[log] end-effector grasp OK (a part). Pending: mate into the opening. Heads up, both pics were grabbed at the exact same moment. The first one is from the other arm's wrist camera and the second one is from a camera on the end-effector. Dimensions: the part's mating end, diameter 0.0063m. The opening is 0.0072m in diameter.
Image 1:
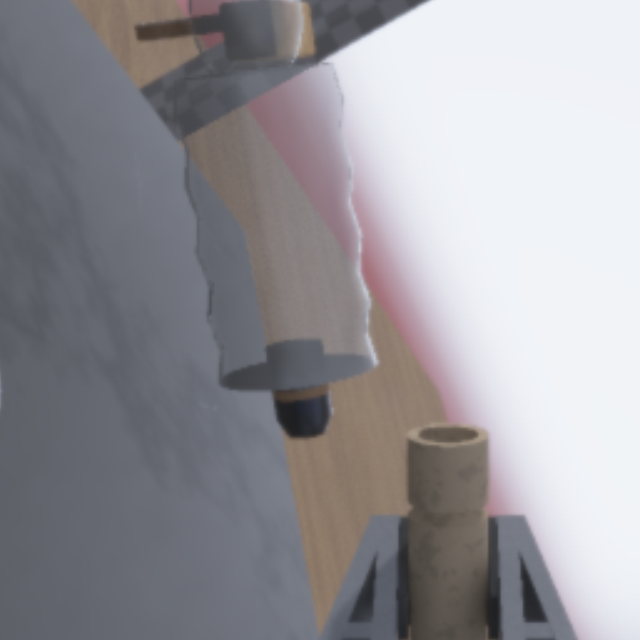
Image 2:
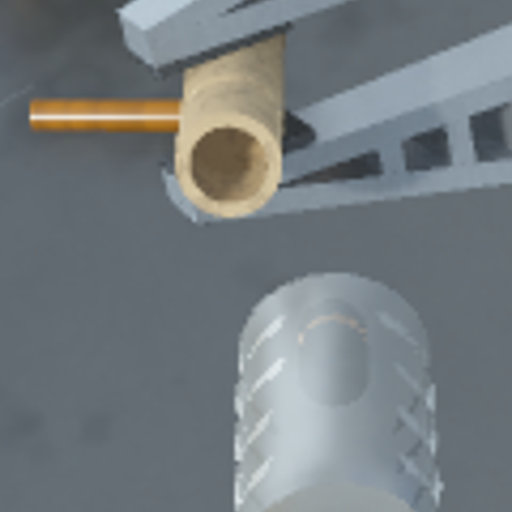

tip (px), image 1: [307, 433]
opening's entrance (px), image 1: [448, 434]
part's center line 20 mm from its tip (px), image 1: [280, 250]
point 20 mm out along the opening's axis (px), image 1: [448, 258]
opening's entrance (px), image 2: [228, 165]
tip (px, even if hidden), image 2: [332, 318]
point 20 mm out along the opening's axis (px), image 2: [221, 258]
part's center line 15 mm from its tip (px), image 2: [335, 408]
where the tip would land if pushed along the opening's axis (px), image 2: [332, 309]
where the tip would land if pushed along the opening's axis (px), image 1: [307, 449]
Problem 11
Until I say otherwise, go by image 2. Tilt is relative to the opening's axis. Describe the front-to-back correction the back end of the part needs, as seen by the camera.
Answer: Leaning toward the camera
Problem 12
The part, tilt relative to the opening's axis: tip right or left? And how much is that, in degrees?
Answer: 1° left
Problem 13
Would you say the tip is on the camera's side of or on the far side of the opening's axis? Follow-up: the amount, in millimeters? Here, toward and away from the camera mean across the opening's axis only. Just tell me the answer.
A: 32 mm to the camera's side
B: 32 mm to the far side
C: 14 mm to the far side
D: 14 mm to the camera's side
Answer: C
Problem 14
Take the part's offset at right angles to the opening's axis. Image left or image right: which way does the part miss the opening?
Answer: Image right
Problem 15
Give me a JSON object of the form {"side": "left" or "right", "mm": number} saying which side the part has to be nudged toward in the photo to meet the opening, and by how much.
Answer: {"side": "left", "mm": 10}
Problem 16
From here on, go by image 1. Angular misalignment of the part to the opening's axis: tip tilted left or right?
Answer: right
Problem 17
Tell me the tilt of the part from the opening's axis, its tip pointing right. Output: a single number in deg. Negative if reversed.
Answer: 6
